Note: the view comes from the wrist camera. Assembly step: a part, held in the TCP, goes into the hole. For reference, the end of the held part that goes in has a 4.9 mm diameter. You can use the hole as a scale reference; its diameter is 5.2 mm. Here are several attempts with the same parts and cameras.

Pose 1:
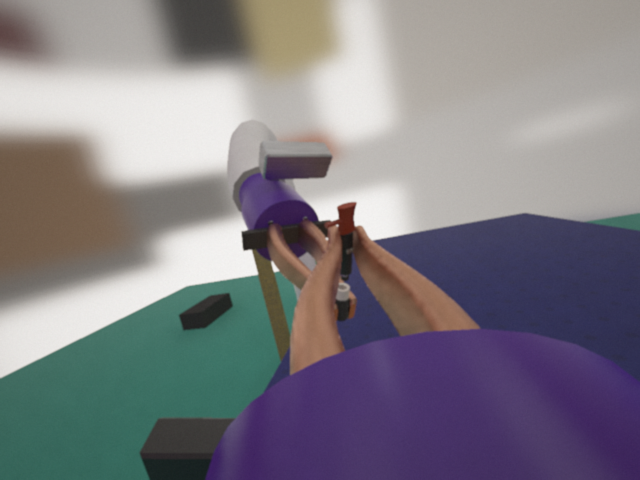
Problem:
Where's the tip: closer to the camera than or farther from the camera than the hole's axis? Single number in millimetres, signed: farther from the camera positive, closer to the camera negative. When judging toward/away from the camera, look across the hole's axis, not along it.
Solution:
1.8
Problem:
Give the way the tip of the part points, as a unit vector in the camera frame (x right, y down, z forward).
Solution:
[0.04, 0.85, 0.53]

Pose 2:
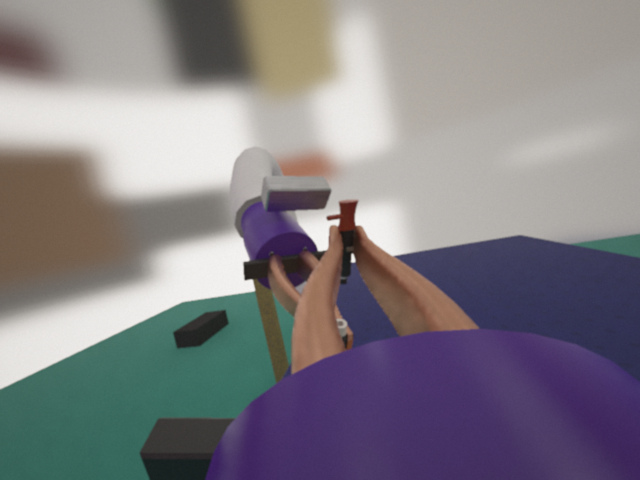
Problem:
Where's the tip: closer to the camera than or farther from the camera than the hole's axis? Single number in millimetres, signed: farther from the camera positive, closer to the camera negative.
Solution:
-1.4
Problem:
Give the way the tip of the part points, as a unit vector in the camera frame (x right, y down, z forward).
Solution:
[-0.02, 0.93, 0.36]

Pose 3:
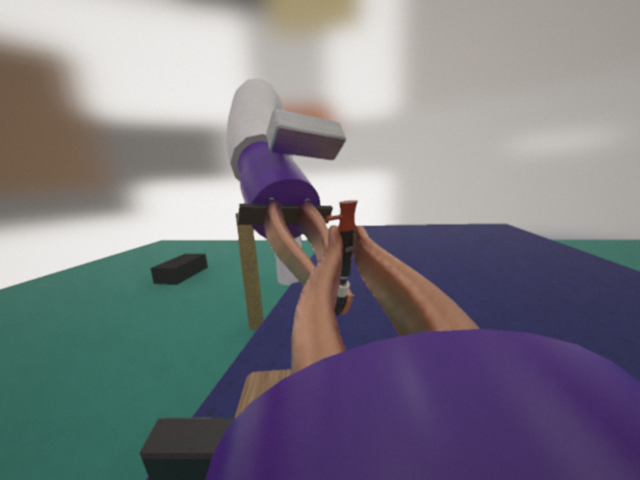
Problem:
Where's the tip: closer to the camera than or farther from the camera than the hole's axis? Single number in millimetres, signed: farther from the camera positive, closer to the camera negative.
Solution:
-0.1
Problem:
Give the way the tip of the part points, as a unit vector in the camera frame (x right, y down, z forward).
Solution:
[-0.02, 0.93, 0.38]

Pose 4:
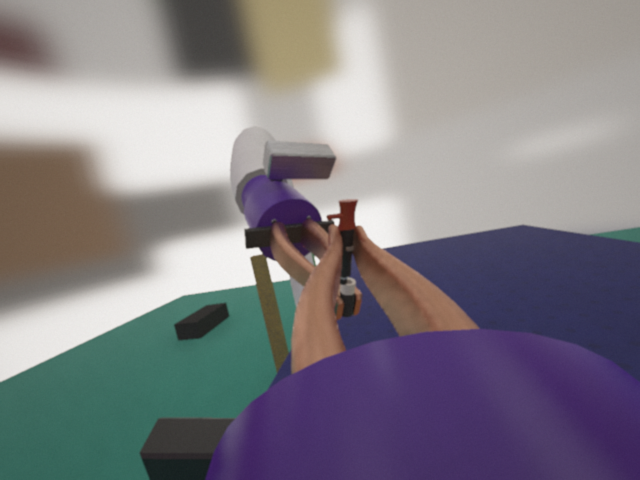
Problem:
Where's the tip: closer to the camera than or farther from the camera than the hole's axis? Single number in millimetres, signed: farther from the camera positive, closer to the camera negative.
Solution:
-4.2
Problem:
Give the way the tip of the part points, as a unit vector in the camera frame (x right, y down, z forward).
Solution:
[-0.02, 0.94, 0.33]

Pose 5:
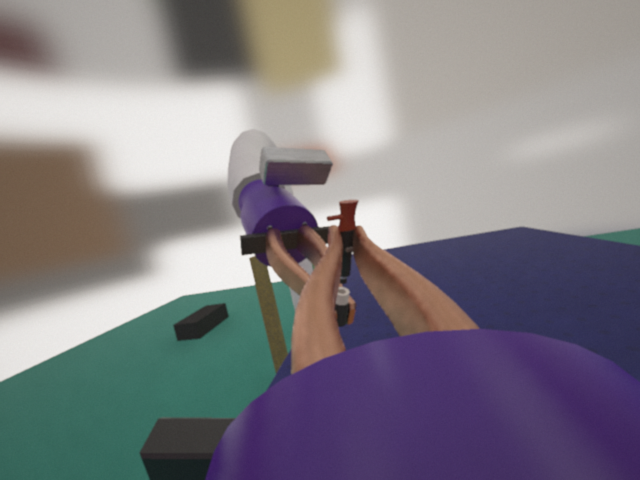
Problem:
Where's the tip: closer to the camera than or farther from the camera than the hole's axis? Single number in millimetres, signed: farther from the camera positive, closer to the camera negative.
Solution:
0.1
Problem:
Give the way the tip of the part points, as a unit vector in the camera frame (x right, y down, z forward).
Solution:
[-0.03, 0.93, 0.38]

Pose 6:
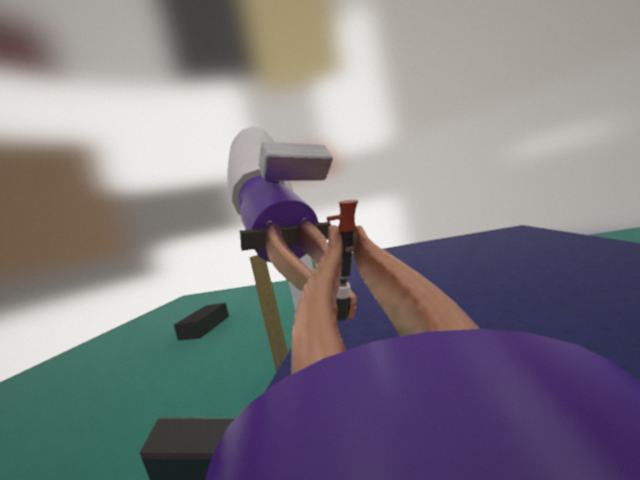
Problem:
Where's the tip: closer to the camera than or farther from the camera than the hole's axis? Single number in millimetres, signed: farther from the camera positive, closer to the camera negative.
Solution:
0.0
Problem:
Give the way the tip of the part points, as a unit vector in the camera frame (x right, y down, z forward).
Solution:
[-0.03, 0.92, 0.38]
